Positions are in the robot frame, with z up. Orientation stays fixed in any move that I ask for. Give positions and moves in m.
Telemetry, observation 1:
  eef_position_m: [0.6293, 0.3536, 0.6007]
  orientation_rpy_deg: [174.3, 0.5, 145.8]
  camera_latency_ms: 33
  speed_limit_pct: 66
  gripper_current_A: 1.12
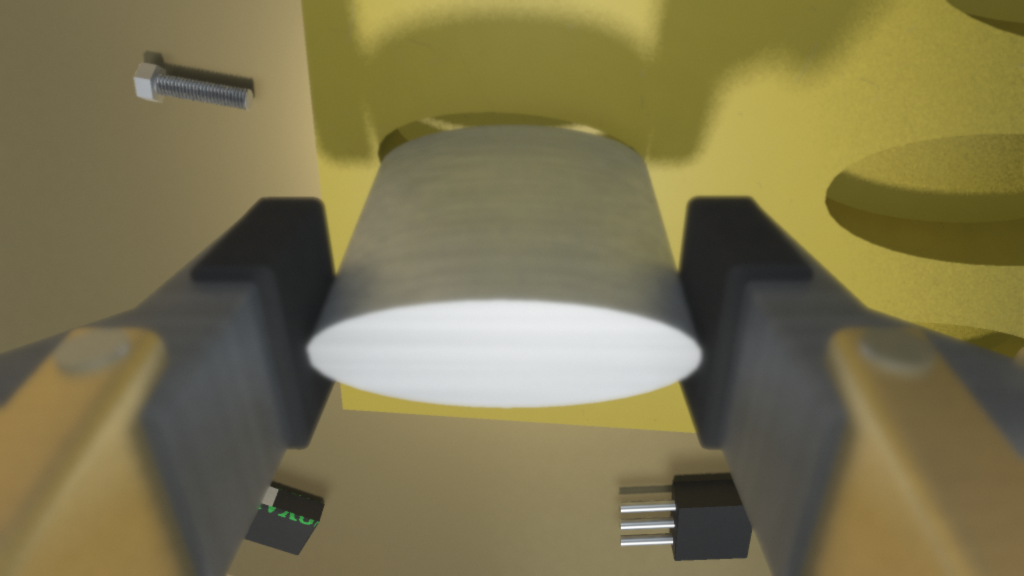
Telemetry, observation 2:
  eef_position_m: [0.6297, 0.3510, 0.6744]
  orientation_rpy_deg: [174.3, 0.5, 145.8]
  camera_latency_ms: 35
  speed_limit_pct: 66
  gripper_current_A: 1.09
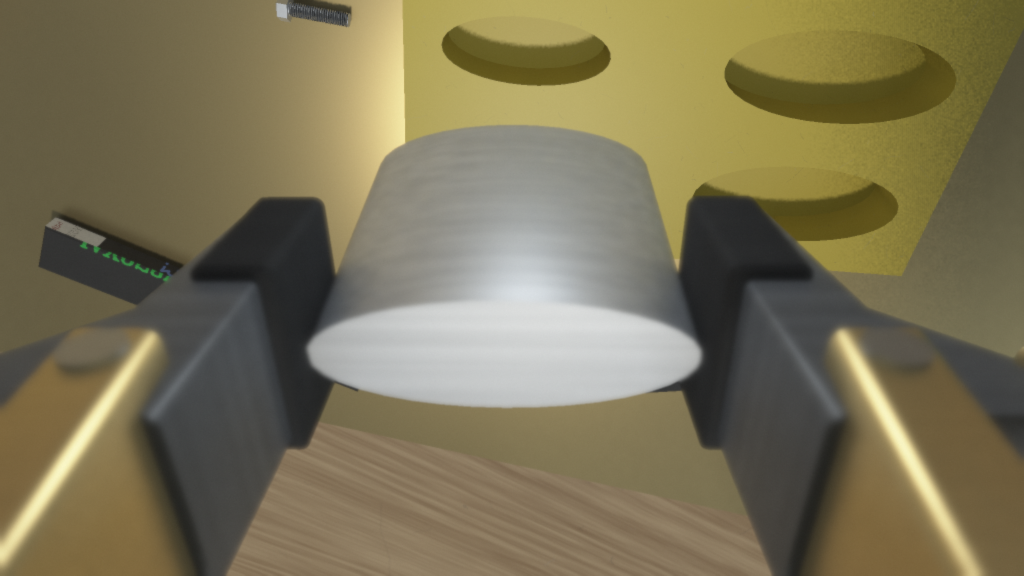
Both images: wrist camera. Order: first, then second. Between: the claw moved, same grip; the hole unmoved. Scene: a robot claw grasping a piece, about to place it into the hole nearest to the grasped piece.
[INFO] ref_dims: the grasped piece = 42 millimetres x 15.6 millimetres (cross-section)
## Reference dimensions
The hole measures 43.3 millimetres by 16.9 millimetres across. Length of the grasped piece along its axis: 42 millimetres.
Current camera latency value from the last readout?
35 ms
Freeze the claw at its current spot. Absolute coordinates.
[0.6297, 0.3510, 0.6744]
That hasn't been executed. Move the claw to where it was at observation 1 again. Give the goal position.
[0.6293, 0.3536, 0.6007]
